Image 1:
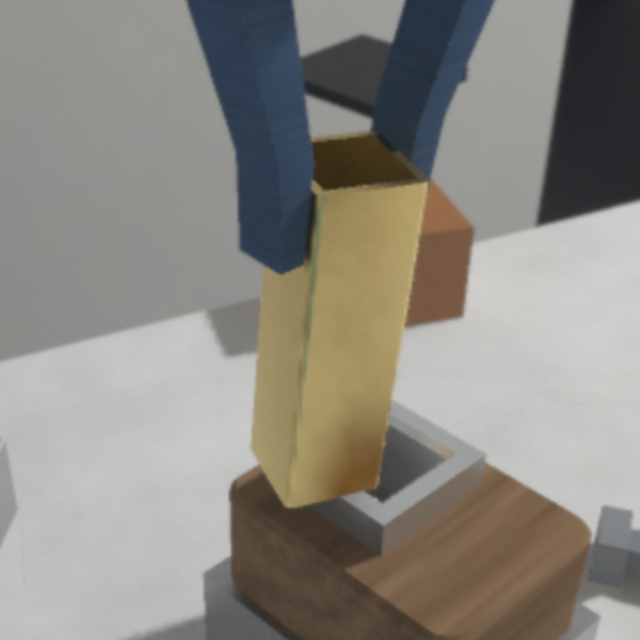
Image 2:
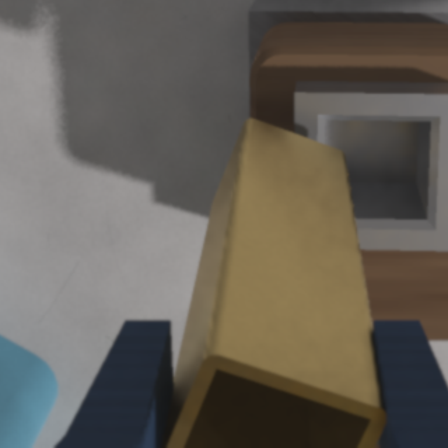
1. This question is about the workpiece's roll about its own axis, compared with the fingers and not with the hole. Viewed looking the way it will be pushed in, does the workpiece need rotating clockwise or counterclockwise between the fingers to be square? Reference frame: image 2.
counterclockwise

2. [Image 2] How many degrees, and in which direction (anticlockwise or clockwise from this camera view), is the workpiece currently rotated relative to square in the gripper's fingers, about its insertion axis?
21°, clockwise

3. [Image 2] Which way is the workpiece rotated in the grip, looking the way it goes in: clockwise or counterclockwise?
clockwise

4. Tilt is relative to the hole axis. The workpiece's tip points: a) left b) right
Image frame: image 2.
a

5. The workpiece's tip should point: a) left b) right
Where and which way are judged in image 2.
b

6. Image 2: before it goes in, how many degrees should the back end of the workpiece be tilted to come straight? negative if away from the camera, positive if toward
+3°

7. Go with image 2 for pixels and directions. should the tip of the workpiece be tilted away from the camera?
yes

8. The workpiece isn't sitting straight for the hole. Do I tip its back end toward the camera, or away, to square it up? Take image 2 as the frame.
Toward

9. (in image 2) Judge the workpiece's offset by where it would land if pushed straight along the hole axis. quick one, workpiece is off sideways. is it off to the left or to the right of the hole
to the left

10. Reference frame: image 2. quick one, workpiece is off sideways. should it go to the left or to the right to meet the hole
to the right

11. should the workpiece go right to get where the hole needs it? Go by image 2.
yes

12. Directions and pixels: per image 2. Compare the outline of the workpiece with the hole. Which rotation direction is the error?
Clockwise

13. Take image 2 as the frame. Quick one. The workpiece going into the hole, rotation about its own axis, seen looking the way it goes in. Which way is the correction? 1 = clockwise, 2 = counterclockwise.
2

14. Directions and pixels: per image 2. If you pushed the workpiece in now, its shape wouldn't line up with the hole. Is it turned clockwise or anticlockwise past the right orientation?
It's turned clockwise past it.

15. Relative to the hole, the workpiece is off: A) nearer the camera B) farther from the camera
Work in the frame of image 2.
A

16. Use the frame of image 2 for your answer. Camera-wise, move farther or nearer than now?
Farther
